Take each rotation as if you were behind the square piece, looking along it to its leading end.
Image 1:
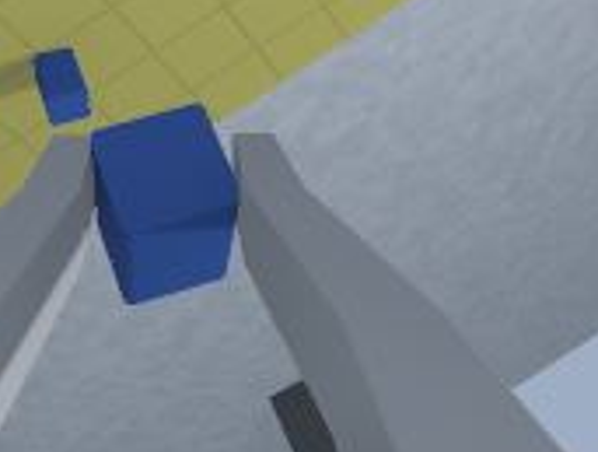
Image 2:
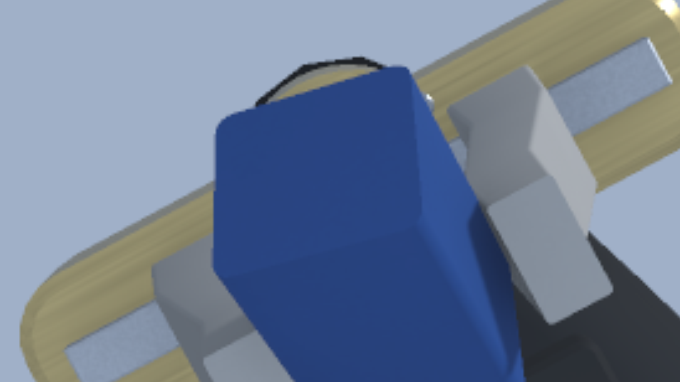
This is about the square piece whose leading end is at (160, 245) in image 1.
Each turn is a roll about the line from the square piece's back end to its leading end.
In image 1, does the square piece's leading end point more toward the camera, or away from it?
Away
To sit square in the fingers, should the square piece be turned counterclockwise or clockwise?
Clockwise
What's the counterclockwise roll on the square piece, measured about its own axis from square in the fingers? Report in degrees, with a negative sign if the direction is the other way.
18
